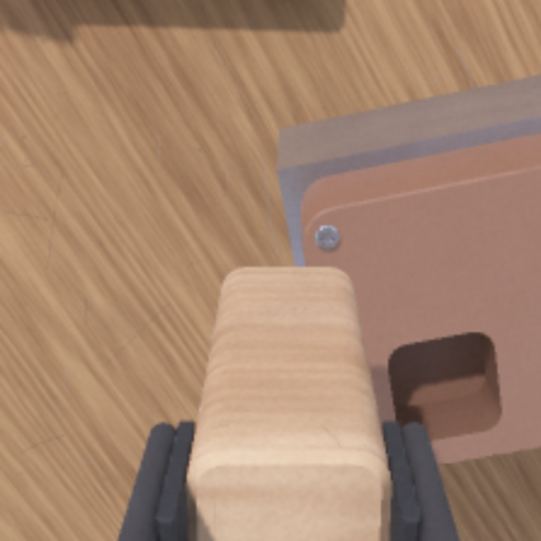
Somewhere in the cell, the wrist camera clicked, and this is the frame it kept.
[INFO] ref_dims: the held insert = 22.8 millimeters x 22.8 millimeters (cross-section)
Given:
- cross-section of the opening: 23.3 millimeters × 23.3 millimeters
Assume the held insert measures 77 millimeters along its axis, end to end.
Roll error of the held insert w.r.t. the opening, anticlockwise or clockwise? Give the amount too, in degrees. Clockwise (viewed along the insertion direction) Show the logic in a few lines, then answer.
Across its leading end, its midline runs from [229, 329] to [345, 329]
Matched to the opening, that would run from [230, 340] to [344, 318]
So it's rolled about 11° clockwise
Answer: 11 degrees clockwise
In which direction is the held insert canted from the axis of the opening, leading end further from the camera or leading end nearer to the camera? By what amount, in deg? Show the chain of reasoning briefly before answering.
Leading end at [287, 329]
50 mm back along its center line: [288, 446]
If it were straight, that would be at [287, 440]
The difference has a component of 6.0 px further from the camera
At about 6.88 px/mm, that's 6.0 / 6.88 = 0.9 mm
Its tail end leans asin(0.9 / 50) = 1° that way, so its leading end points nearer to the camera
Answer: 1 degree nearer
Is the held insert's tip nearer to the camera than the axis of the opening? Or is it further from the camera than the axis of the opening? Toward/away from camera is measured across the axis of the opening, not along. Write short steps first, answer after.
Leading end at [287, 329], opening at [445, 388]
Gap along the axis ≈ 39.1 mm
Pushed straight in, it lands at [287, 273]
Its miss has a component of 148.8 px nearer to the camera
Scale that way ≈ 4.52 px/mm
Offset = 148.8 / 4.52 = 32.9 mm
Answer: Nearer
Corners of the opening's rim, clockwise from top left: [384, 348], [492, 328], [504, 428], [400, 446]
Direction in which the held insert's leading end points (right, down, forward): [0.00, -0.47, 0.88]
